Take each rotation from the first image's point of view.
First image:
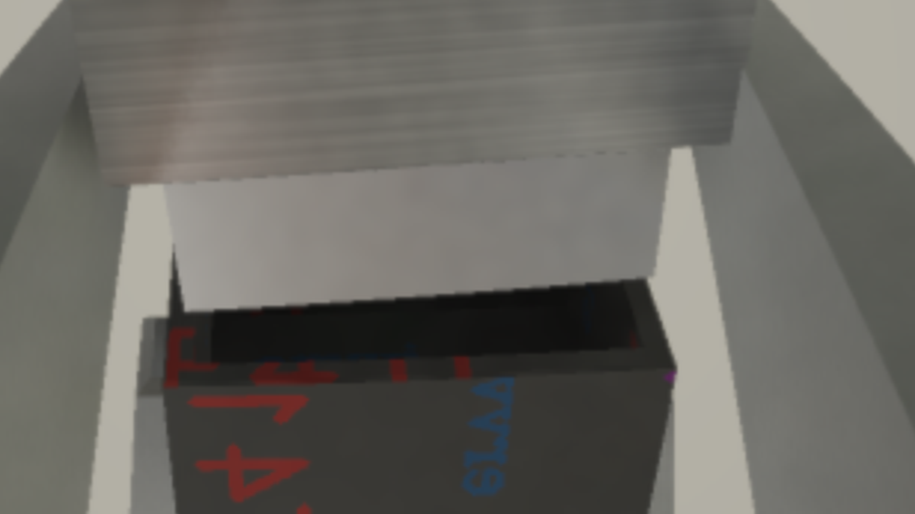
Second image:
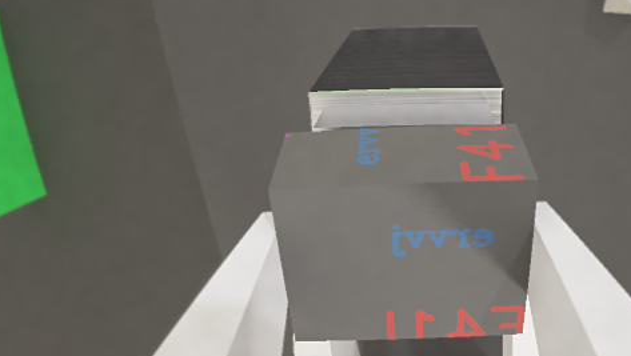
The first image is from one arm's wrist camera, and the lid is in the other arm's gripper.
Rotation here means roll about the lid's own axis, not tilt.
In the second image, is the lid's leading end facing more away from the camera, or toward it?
Away
